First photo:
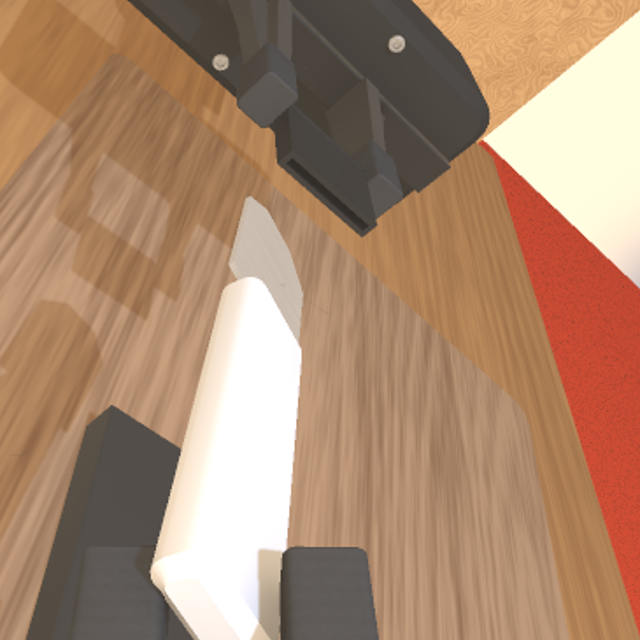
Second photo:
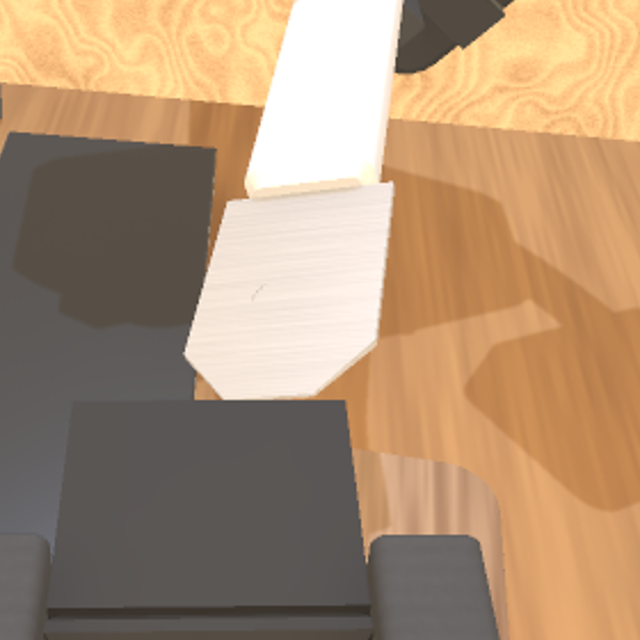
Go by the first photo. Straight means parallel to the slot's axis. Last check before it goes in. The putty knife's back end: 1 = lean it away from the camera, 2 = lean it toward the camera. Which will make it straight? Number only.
1
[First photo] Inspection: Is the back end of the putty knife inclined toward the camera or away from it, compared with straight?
The back end is inclined 10.3° toward the camera.
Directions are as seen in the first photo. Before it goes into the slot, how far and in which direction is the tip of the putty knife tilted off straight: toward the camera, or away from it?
10.3° away from the camera
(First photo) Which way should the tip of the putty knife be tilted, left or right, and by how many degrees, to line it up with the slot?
Left, 4.9 degrees
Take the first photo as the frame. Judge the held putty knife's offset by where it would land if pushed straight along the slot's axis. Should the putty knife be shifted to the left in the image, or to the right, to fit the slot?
It should be shifted to the right.
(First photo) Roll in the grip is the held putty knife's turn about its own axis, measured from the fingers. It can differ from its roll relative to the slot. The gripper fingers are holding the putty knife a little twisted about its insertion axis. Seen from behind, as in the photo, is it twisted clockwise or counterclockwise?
Counterclockwise
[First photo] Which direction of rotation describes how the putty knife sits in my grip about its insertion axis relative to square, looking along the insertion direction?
Counterclockwise
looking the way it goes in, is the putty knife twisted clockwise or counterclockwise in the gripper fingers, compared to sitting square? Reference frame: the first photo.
counterclockwise
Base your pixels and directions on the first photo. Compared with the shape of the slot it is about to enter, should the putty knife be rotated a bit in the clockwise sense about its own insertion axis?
No
